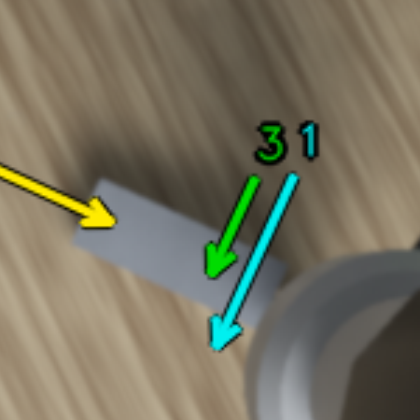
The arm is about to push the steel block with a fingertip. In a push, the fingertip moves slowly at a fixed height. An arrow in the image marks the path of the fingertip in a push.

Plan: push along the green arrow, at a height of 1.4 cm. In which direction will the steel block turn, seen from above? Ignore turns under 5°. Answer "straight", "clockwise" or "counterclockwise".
clockwise
